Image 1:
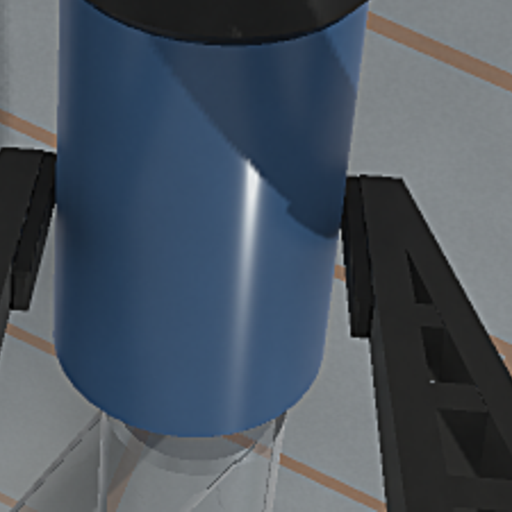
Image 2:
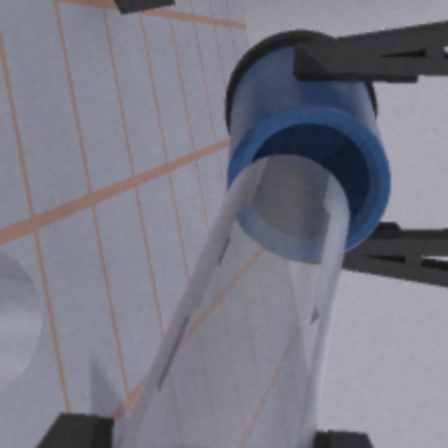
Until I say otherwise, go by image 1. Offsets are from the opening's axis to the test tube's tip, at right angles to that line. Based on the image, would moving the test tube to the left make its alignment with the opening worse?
No
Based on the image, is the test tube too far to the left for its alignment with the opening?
No
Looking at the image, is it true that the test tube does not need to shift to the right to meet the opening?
Yes
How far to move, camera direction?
4.0 mm toward the camera.
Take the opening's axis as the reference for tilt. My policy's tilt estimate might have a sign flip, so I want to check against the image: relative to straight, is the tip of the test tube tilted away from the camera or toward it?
The tip is tilted toward the camera.
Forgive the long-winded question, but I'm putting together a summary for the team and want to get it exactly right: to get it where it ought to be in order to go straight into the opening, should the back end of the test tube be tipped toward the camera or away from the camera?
Toward
